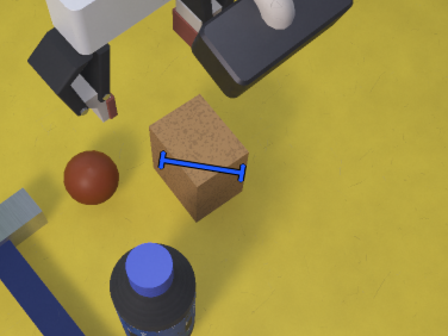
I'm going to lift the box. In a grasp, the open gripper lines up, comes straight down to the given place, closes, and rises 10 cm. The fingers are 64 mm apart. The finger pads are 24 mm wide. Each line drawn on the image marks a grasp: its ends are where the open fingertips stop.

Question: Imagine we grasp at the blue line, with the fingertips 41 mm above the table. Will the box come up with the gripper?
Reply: No
